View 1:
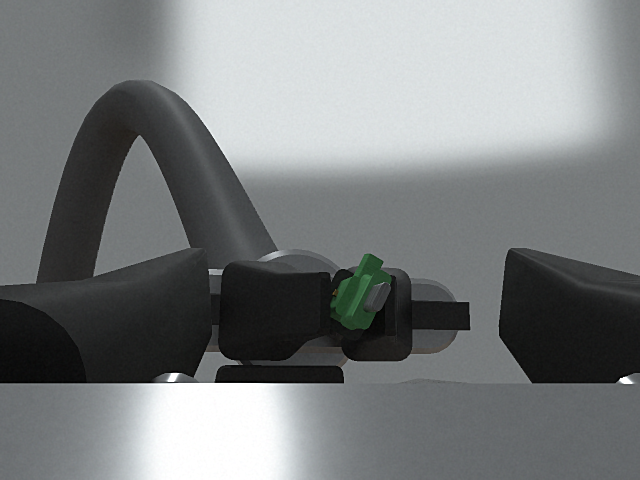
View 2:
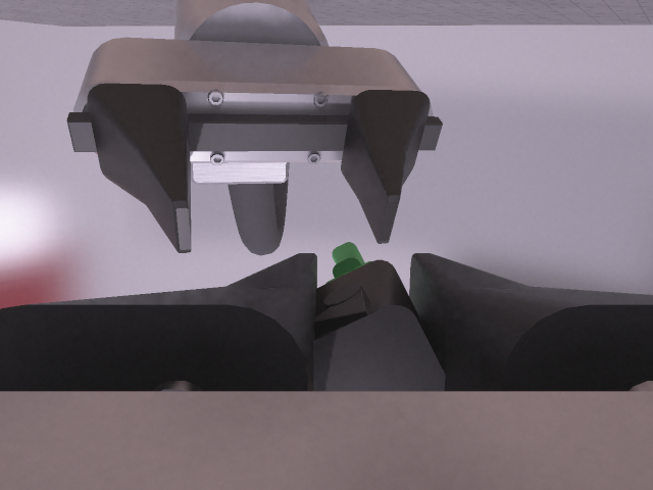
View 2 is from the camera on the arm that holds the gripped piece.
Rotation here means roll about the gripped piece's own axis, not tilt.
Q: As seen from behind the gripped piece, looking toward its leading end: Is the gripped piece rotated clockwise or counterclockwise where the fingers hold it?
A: counterclockwise
